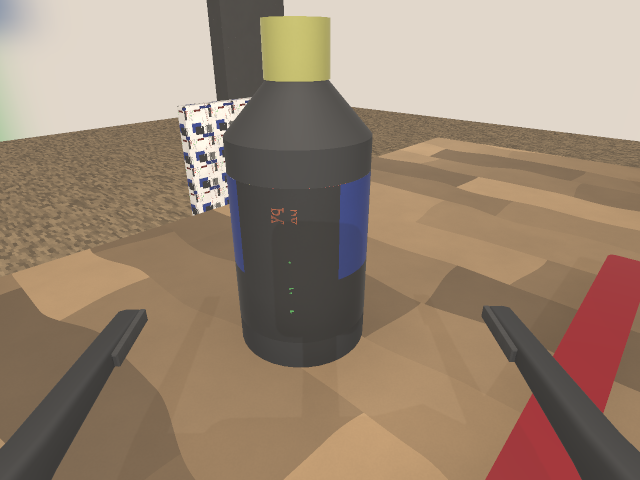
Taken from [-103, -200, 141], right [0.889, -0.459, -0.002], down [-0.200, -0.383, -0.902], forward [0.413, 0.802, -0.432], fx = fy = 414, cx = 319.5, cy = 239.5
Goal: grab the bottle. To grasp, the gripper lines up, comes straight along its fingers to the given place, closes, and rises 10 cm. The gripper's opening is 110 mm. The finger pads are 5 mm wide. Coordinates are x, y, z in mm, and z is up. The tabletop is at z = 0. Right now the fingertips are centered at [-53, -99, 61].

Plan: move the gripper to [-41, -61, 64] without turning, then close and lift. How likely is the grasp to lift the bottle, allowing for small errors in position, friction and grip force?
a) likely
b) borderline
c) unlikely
c

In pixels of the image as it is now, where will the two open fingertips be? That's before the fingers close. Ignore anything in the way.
[164, 252] and [432, 249]

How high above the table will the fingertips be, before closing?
64 mm
